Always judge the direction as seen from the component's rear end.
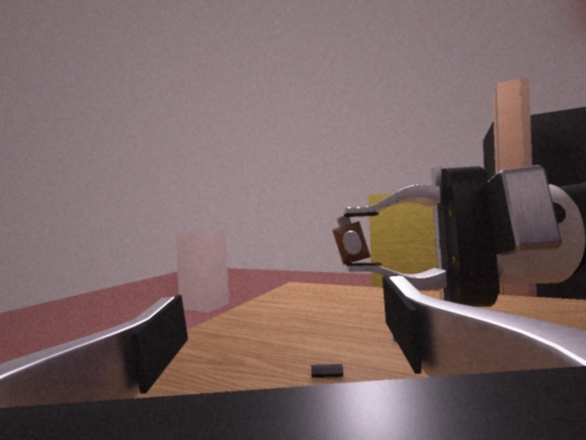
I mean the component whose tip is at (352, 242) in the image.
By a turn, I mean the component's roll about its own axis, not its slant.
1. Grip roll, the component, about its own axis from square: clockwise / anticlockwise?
Clockwise
